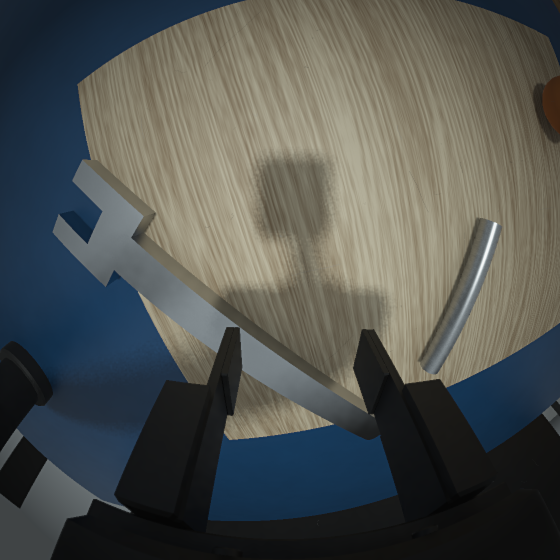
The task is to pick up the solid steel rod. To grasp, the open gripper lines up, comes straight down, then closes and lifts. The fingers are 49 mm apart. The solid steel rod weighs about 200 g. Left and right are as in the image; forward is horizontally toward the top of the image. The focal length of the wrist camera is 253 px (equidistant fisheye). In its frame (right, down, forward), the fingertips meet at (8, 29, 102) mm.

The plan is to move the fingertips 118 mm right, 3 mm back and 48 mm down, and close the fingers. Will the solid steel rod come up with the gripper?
Yes.

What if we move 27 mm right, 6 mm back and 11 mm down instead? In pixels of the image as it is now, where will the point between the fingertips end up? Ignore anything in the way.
(355, 344)

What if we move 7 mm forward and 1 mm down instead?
(300, 333)

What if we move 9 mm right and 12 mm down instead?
(318, 334)

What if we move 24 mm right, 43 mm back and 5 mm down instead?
(340, 405)

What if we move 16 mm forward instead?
(301, 317)

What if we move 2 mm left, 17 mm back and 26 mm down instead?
(292, 345)
